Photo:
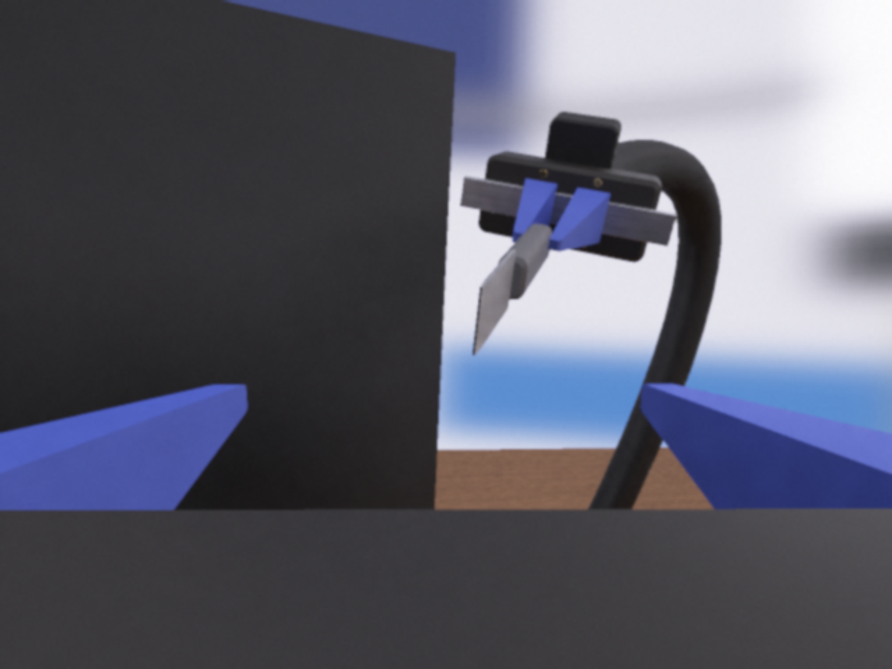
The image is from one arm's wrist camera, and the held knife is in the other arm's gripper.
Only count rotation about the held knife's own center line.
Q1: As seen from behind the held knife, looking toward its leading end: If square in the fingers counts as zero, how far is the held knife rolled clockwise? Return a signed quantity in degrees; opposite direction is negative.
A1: 2
